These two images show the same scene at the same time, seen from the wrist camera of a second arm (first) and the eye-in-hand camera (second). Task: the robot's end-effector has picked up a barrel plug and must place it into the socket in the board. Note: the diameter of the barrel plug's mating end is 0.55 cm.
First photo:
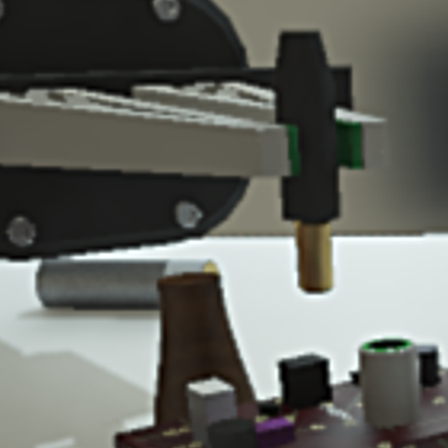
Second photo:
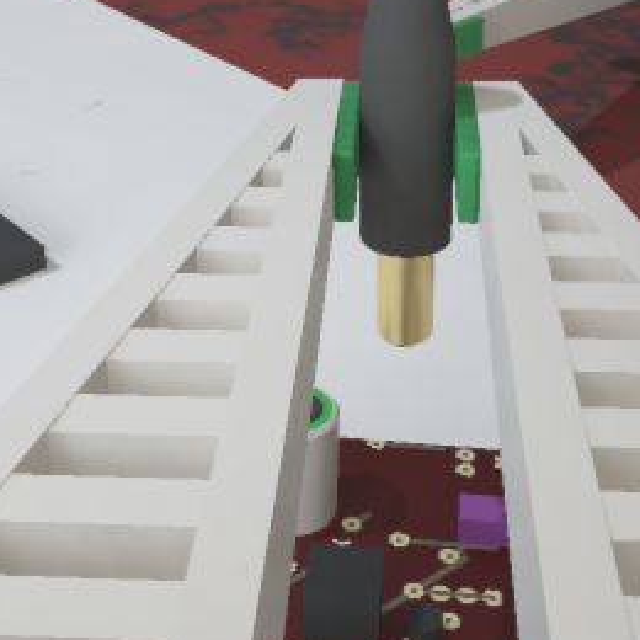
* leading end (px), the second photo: (404, 336)
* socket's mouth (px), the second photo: (293, 408)
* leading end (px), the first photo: (316, 291)
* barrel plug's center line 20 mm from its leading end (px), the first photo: (307, 155)
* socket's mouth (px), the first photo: (387, 344)
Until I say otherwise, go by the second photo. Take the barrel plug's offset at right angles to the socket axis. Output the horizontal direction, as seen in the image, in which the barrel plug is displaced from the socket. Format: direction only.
right
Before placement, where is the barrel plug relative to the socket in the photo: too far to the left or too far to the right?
It's too far to the right.
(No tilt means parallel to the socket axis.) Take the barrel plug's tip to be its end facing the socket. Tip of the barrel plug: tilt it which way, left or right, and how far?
2° to the left
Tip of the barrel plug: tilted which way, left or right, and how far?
2° to the right
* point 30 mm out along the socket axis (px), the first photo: (372, 148)
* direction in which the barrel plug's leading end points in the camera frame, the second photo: [0.01, 0.94, 0.35]
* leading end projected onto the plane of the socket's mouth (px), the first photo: (323, 356)
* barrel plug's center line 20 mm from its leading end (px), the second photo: (406, 147)
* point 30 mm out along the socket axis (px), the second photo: (298, 136)
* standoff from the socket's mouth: 10.0 mm
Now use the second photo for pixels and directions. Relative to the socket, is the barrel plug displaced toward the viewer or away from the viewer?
Toward the viewer
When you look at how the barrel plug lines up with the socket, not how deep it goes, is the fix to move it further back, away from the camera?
Yes
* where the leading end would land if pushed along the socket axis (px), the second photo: (400, 422)
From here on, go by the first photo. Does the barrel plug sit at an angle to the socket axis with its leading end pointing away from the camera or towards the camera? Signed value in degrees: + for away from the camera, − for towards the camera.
-1
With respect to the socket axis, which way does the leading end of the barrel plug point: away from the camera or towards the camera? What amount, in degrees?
1° towards
